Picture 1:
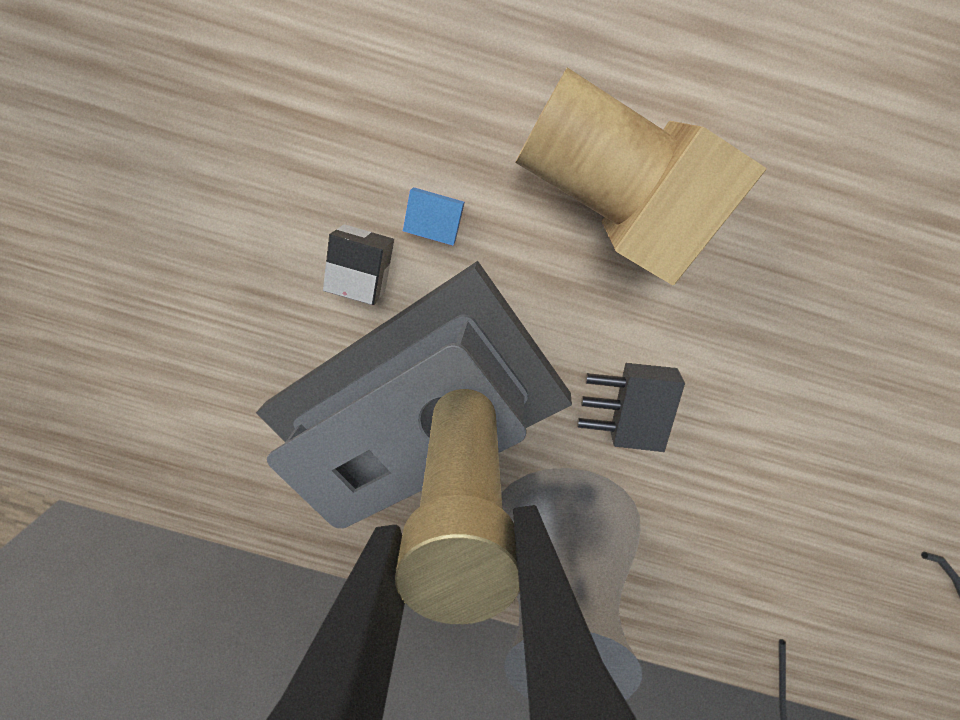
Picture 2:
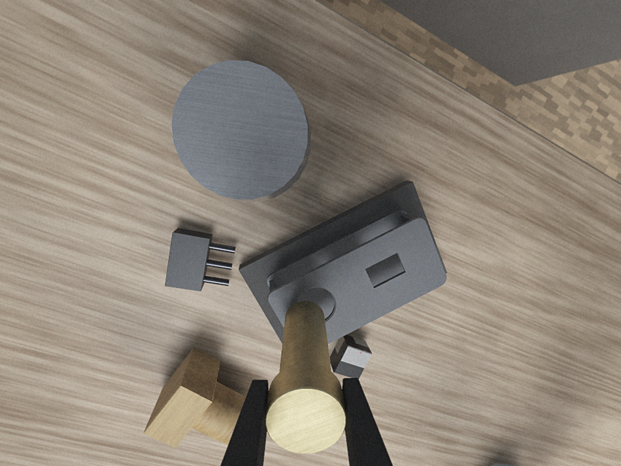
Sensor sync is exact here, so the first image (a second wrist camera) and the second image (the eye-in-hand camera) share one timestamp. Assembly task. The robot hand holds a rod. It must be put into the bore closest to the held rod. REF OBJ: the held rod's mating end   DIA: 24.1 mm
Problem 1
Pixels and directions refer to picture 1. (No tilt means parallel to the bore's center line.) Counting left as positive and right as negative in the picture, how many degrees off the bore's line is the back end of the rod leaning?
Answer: -6°

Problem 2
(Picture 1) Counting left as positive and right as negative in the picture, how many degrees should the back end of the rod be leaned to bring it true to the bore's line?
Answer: 6°

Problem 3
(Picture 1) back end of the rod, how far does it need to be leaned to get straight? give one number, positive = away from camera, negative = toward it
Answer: +4°

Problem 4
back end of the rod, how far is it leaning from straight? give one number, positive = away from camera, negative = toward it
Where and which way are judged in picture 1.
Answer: -4°

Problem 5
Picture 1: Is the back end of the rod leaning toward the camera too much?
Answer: Yes

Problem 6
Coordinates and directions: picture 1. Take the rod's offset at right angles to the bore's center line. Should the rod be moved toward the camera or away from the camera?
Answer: away from the camera

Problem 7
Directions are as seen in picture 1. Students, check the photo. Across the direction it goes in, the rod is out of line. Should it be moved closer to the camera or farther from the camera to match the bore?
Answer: Farther

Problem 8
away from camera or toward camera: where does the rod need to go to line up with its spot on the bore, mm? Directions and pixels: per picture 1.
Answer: away from camera, 8 mm

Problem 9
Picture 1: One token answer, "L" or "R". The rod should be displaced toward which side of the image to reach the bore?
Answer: L

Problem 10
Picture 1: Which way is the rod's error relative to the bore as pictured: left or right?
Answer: Right
